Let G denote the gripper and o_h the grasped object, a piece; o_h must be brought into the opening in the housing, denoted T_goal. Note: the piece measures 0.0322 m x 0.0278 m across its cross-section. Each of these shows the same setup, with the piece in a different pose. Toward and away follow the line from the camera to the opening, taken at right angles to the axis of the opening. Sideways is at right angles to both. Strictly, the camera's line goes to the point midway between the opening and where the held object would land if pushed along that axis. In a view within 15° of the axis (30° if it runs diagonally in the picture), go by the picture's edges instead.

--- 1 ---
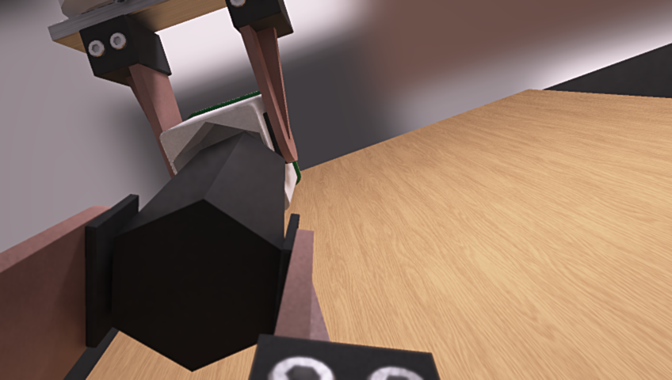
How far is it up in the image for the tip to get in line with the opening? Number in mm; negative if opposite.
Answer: 2
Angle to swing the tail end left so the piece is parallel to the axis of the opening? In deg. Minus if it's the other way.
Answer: 5.1
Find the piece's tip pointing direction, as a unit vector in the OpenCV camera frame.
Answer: [-0.10, -0.25, 0.96]

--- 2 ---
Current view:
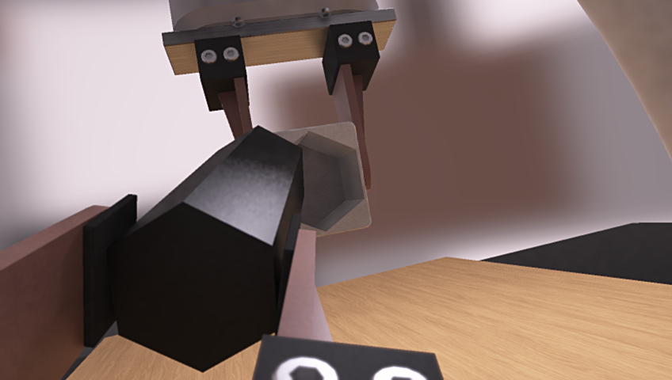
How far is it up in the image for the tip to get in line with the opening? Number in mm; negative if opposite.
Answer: -2
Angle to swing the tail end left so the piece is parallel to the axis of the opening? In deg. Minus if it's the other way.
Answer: -9.0
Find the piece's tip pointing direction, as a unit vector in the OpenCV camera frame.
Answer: [-0.01, -0.27, 0.96]

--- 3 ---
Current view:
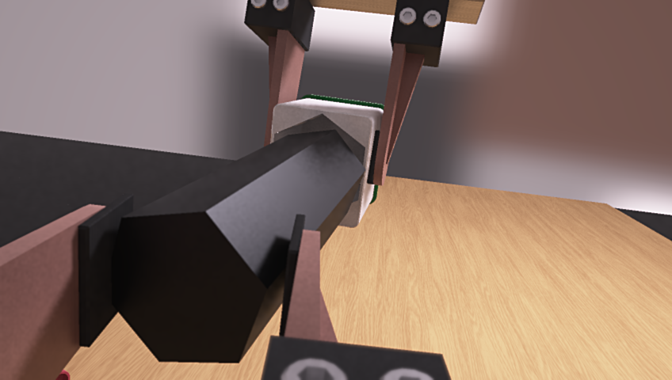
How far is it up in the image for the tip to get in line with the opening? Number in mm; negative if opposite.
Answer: 2
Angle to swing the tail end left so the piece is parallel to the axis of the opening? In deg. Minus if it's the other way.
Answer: -2.9
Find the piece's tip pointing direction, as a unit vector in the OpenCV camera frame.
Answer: [0.24, -0.27, 0.93]

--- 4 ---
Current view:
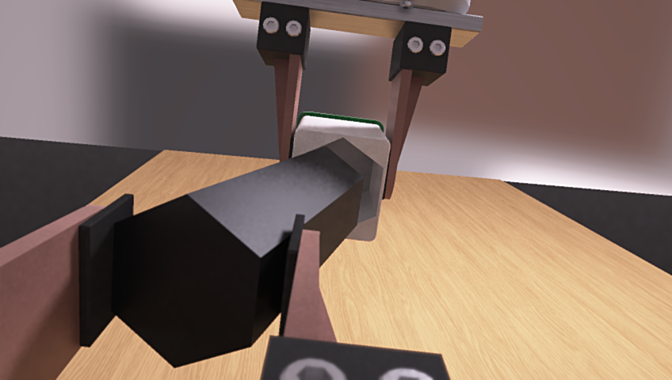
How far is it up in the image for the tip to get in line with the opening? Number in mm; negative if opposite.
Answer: -1
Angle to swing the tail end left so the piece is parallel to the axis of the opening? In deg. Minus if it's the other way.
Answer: -14.9
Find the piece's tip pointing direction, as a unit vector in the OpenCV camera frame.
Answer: [0.25, -0.18, 0.95]

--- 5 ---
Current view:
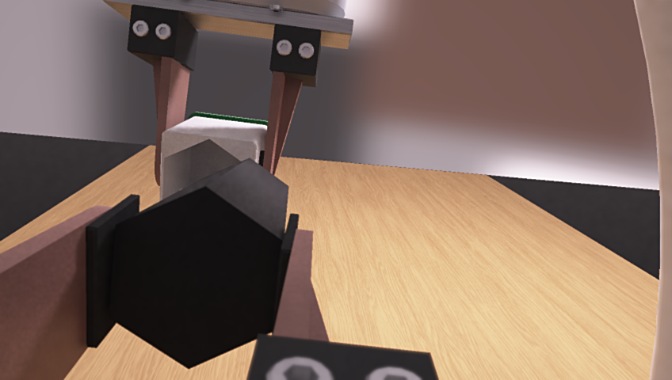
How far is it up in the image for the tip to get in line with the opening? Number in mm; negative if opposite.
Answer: 2
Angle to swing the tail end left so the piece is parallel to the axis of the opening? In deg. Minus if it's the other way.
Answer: 4.5
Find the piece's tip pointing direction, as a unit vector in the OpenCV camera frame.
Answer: [-0.08, -0.12, 0.99]

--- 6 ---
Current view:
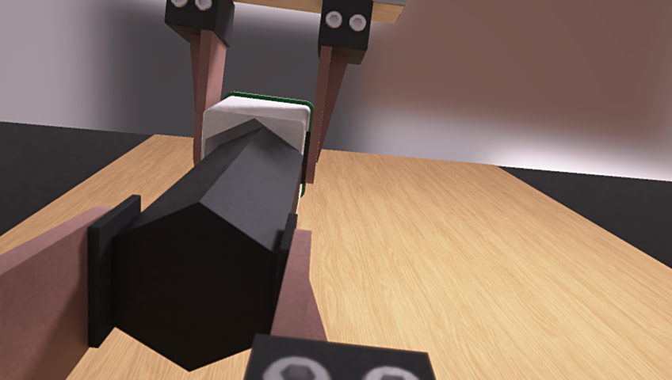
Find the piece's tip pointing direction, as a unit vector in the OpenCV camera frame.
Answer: [-0.02, -0.27, 0.96]

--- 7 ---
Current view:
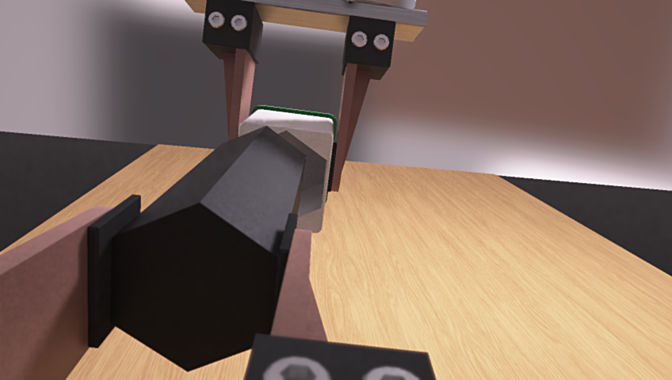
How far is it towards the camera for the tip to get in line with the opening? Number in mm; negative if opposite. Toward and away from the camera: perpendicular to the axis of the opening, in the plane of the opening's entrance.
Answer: -3
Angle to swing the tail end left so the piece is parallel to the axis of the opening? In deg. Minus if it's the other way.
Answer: 0.0
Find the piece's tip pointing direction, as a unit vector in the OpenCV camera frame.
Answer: [-0.01, -0.27, 0.96]

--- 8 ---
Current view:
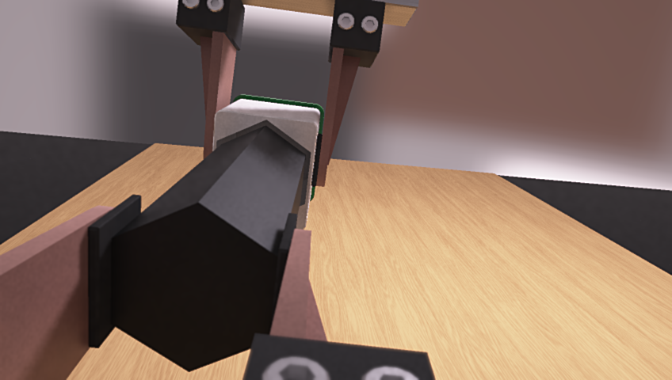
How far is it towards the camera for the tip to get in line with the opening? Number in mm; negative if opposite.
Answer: 0
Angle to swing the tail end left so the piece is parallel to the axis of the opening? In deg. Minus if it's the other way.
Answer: 0.0
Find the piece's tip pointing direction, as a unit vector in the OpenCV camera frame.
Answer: [-0.01, -0.27, 0.96]
